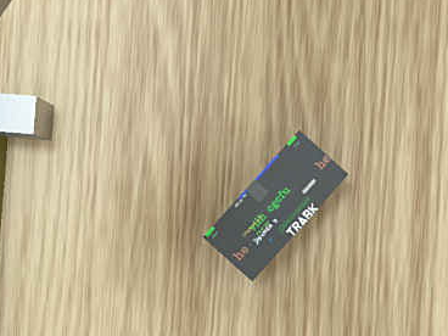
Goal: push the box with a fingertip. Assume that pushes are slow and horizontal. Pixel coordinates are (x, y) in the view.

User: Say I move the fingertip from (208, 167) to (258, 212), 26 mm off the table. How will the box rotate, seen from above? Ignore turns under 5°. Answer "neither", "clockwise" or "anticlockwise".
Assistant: anticlockwise
